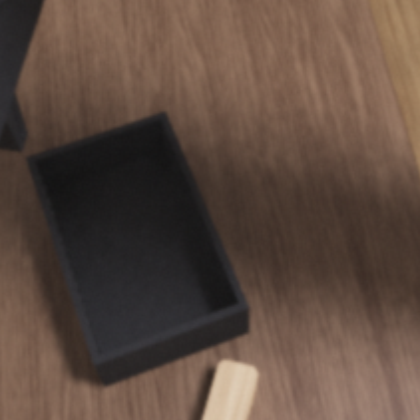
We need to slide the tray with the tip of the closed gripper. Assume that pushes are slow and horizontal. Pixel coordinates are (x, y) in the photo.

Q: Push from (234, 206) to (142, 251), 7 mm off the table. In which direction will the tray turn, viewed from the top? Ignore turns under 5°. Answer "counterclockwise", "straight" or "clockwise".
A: straight
